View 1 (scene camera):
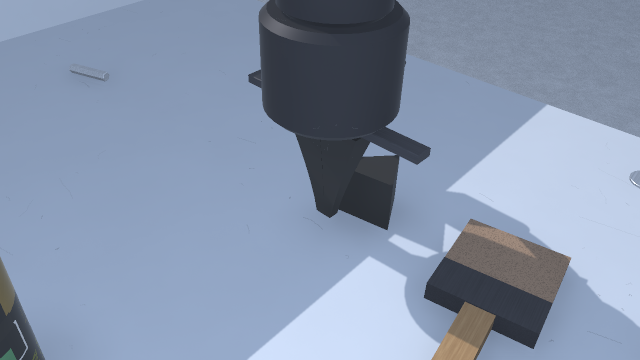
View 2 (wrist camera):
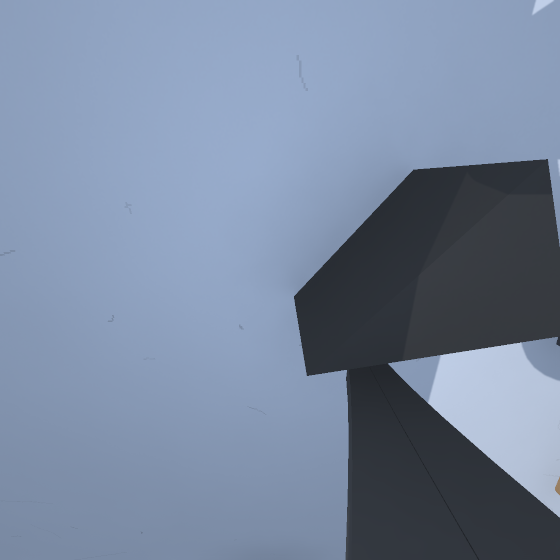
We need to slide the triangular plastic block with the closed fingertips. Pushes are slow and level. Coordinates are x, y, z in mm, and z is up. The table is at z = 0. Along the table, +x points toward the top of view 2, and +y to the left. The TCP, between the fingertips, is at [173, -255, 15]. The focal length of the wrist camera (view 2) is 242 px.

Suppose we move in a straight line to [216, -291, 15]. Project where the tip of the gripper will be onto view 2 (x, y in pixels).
[517, 240]

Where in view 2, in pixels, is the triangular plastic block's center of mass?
[412, 269]

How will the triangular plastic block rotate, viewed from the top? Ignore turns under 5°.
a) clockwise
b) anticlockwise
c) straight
b

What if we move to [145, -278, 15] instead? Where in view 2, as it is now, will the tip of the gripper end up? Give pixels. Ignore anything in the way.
[414, 424]

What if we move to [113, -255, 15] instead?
[344, 477]
